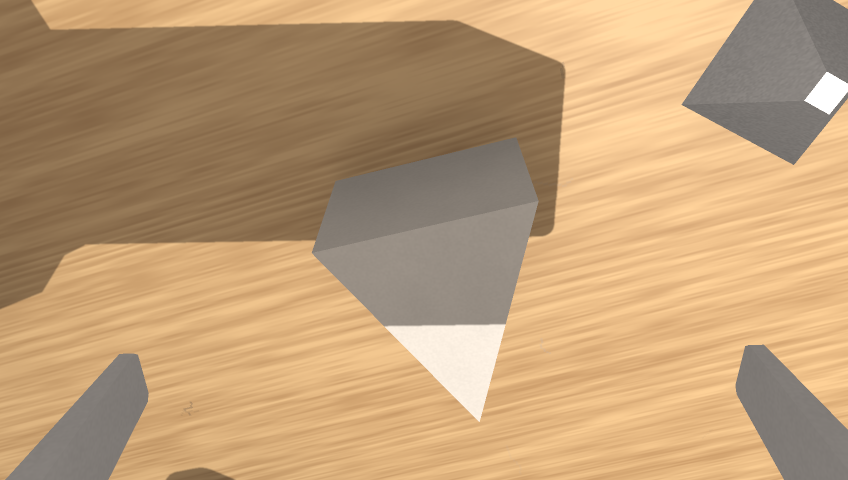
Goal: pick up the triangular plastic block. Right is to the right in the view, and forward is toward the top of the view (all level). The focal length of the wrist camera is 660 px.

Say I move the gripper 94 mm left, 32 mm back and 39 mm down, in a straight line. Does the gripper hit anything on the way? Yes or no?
No

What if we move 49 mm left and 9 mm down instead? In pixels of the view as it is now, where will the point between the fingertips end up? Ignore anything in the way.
(188, 338)
